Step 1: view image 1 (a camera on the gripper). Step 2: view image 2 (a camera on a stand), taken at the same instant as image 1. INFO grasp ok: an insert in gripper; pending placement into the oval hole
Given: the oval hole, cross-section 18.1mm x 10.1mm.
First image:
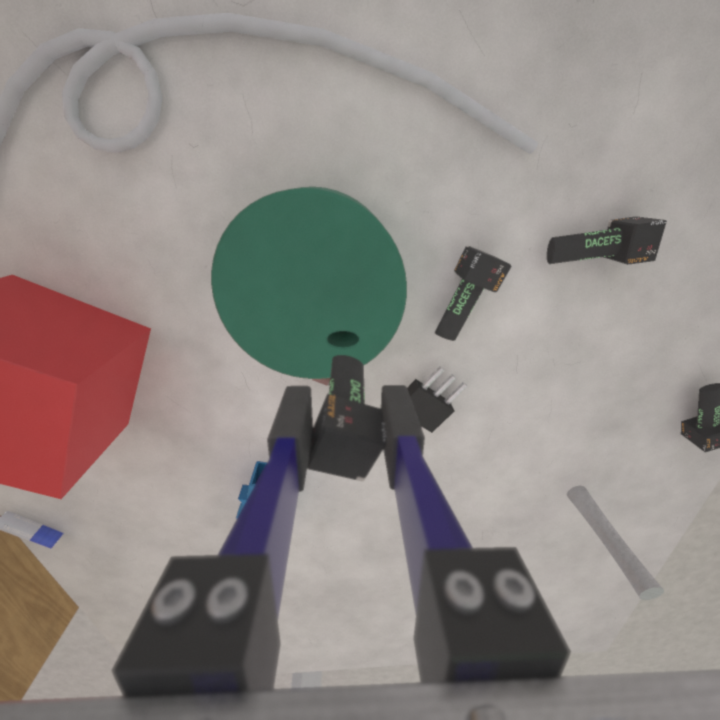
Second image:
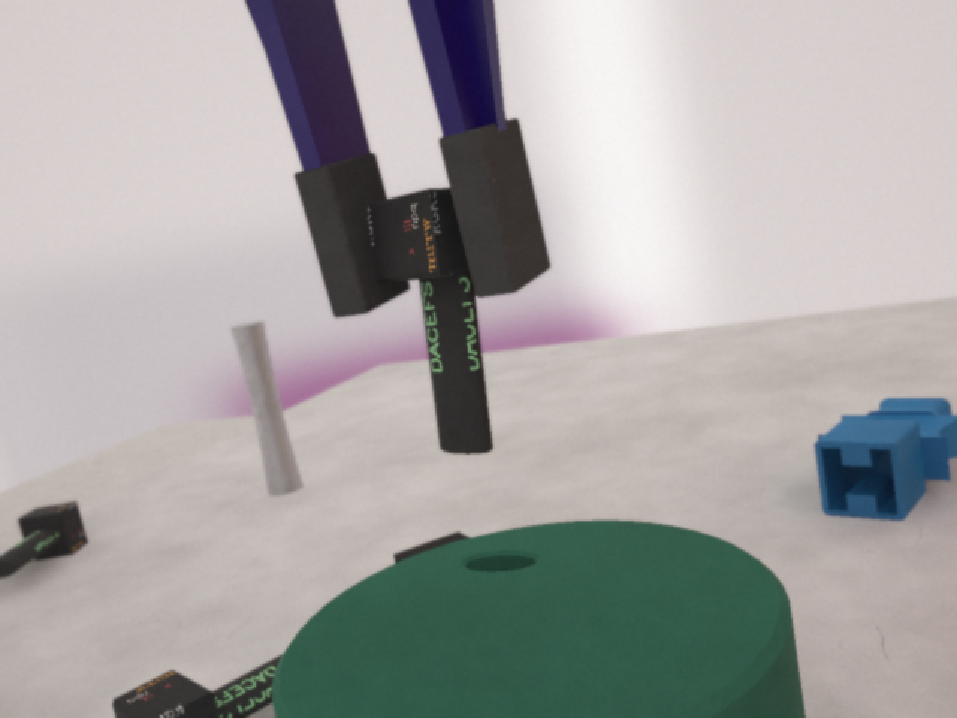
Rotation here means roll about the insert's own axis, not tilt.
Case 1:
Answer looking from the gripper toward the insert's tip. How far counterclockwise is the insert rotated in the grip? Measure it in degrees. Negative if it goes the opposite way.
-20
